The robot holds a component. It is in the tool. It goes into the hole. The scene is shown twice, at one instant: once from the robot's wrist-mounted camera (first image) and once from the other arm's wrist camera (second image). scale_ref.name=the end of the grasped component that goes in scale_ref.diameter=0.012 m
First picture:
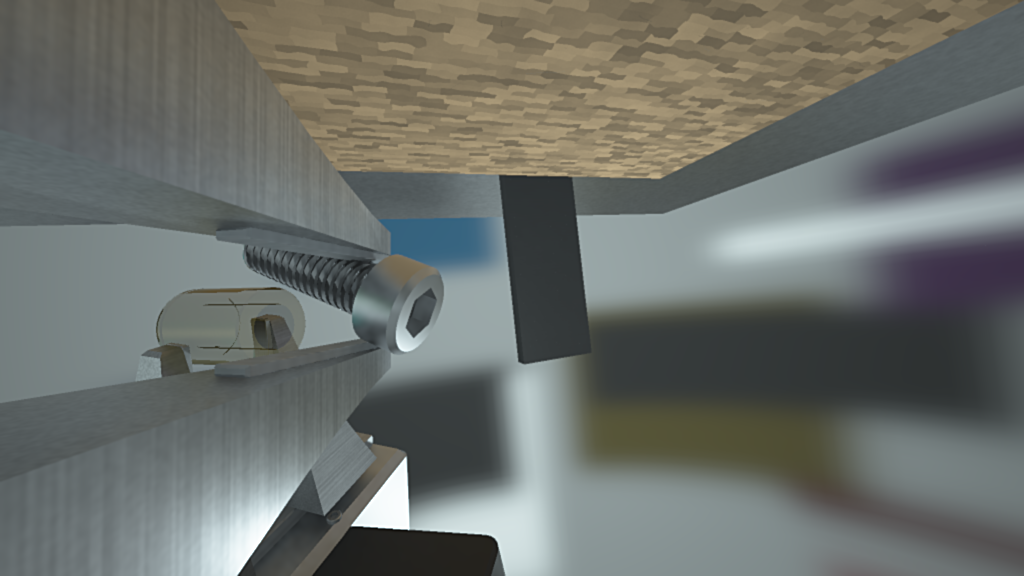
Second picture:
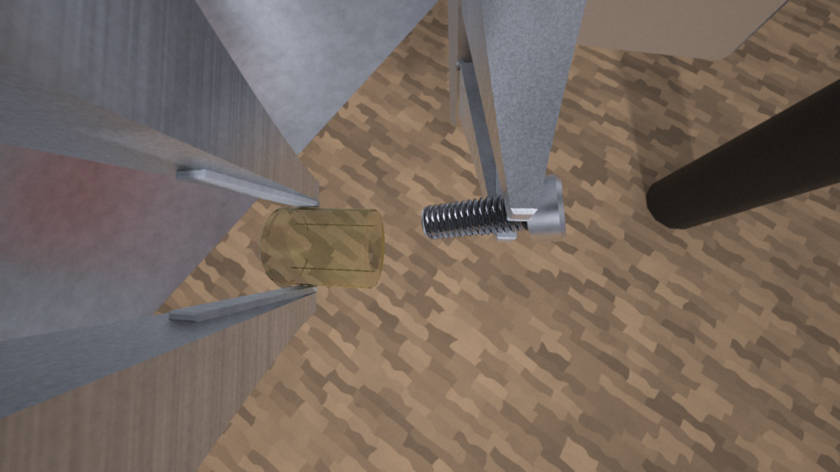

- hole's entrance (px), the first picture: [275, 326]
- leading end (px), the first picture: [267, 248]
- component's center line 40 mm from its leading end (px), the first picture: [417, 311]
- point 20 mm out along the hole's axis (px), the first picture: [339, 327]
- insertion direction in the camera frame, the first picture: [-0.97, 0.02, 0.22]
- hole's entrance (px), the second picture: [375, 248]
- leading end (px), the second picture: [428, 223]
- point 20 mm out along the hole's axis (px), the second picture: [450, 251]
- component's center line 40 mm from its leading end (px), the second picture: [559, 207]
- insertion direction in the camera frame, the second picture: [-0.99, -0.03, 0.12]
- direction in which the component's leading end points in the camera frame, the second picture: [-0.89, 0.09, 0.45]
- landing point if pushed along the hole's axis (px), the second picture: [393, 222]
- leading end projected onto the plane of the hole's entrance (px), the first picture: [225, 250]
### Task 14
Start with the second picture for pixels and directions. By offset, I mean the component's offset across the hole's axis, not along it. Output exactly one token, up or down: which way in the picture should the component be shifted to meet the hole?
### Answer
down
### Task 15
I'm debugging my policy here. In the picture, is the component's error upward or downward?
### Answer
Upward
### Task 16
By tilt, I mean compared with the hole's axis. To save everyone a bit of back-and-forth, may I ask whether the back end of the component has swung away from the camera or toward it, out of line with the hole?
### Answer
Toward
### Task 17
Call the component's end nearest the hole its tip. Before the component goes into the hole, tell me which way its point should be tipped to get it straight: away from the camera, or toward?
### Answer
Toward
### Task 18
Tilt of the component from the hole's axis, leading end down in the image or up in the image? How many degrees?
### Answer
down, 7 deg
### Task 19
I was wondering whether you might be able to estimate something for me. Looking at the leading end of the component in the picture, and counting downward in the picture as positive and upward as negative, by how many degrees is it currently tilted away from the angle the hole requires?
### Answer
+7°
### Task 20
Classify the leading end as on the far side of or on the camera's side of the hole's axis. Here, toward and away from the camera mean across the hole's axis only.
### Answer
far side
